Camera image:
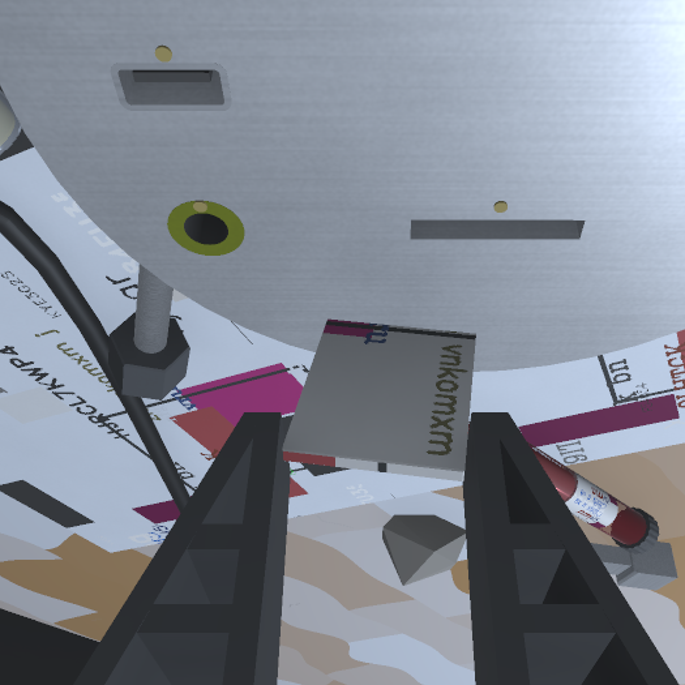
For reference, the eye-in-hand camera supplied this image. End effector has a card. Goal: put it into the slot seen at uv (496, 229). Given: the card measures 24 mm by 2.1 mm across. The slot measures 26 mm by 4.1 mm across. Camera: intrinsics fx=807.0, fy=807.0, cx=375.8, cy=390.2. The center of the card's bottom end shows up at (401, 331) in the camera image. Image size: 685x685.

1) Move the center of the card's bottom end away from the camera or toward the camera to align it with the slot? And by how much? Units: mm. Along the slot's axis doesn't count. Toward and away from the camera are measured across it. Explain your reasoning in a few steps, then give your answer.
Leading end at (401, 331), slot at (496, 229)
Gap along the axis ≈ 7.7 mm
Pushed straight in, it lands at (400, 294)
Its miss has a component of 57.3 px away from the camera
Scale that way ≈ 4.33 px/mm
Offset = 57.3 / 4.33 = 13.2 mm
So: Toward, 13.2 mm
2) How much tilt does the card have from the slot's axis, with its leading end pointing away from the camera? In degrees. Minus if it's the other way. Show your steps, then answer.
If it were straight, the card would be seen about 52° from end-on
It's seen about 34° from end-on
Its tail end leans 52 - 34 = 18° toward the camera, so its leading end points away from the camera
So: 18
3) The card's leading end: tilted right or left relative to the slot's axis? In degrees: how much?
Right, 6 deg
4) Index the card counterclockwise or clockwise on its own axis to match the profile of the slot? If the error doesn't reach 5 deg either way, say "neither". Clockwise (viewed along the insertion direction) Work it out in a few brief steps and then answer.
Across its leading end, its midline runs from (327, 323) to (475, 338)
Matched to the slot, that would run from (327, 323) to (475, 338)
So it's rolled about 0°
So: neither
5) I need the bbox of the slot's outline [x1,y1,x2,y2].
[410, 219, 585, 239]
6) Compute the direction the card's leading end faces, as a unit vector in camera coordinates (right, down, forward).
[0.14, -0.61, 0.78]
